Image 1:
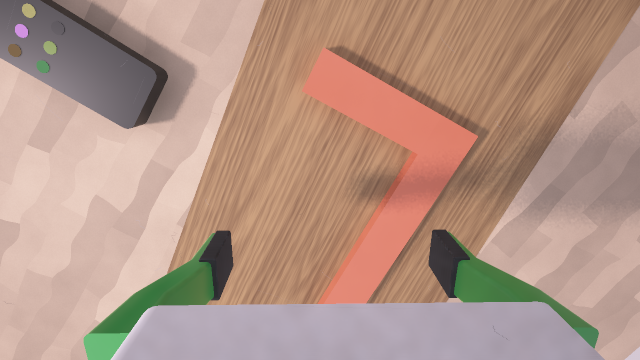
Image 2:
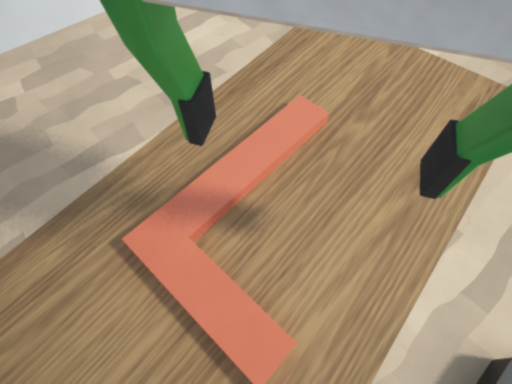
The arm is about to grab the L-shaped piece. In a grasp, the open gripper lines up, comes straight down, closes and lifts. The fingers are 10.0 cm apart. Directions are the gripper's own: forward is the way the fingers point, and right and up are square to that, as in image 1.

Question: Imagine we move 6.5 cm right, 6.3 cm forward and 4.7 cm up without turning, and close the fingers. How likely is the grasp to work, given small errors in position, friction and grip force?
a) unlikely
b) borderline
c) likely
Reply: b

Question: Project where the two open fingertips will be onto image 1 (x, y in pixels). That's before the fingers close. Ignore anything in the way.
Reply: (350, 133) and (503, 134)

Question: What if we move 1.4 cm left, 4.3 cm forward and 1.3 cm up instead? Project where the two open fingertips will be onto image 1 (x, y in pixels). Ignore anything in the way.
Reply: (223, 194) and (386, 194)

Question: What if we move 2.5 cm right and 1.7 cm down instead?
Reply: (282, 277) and (472, 275)

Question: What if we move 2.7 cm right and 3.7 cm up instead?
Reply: (285, 178) and (494, 178)
